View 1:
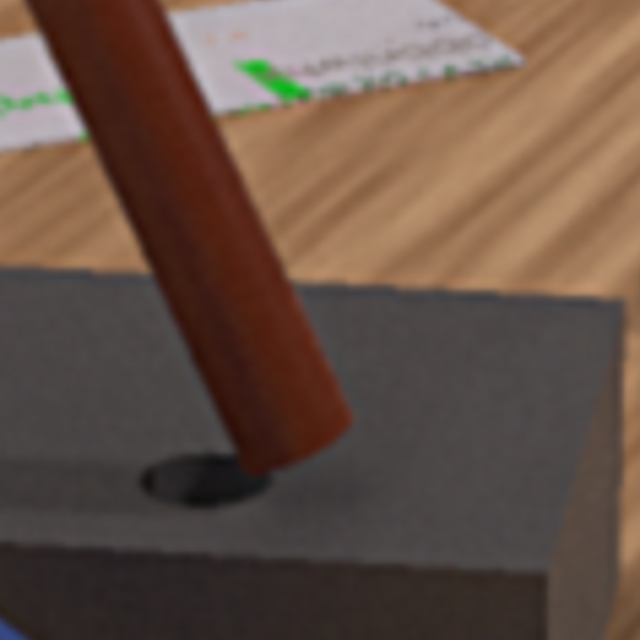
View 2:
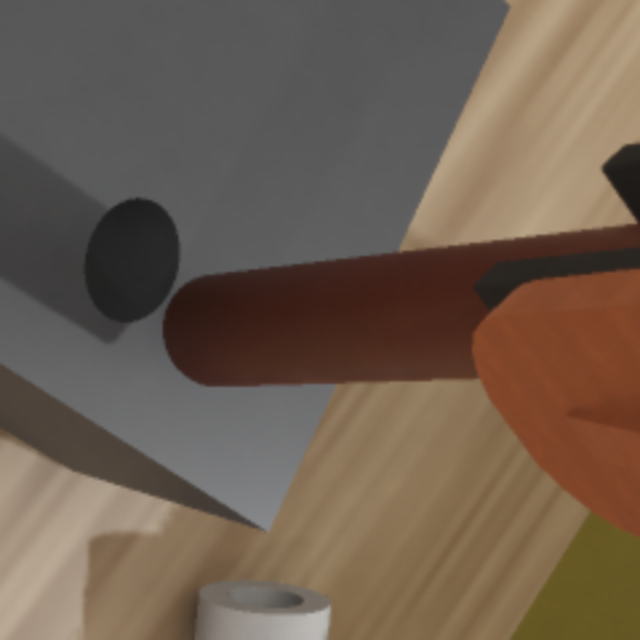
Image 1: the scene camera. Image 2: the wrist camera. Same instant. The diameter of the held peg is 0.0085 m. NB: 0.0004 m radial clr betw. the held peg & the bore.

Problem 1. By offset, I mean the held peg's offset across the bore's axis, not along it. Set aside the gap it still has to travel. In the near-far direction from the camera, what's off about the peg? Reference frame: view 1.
It's too near the camera.
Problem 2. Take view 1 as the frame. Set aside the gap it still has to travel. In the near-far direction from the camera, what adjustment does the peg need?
Move it farther from the camera.
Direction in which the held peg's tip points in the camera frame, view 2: [-0.54, 0.00, 0.84]
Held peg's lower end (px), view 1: (298, 443)
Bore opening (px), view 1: (206, 479)
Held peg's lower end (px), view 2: (215, 330)
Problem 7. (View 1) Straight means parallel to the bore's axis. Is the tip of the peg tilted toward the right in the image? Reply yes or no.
yes
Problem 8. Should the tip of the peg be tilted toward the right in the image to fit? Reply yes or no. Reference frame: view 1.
no
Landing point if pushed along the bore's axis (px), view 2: (179, 321)
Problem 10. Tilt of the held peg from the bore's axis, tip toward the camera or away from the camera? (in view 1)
Toward
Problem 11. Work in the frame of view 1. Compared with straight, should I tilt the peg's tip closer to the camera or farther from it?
Farther from the camera.
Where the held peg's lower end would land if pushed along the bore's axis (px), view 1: (298, 495)
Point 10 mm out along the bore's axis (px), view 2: (228, 283)
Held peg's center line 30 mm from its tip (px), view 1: (119, 59)
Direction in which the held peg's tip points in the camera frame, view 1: [0.38, 0.90, 0.22]
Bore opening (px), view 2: (133, 260)
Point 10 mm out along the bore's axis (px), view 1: (205, 346)
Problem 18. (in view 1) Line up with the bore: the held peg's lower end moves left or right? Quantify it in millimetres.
Left, 6 mm
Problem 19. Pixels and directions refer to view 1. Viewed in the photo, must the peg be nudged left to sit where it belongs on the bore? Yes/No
Yes
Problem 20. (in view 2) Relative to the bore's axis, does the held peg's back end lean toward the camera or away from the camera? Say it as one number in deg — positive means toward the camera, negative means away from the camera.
23
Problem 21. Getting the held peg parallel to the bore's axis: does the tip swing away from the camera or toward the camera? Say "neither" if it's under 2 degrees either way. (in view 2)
Toward
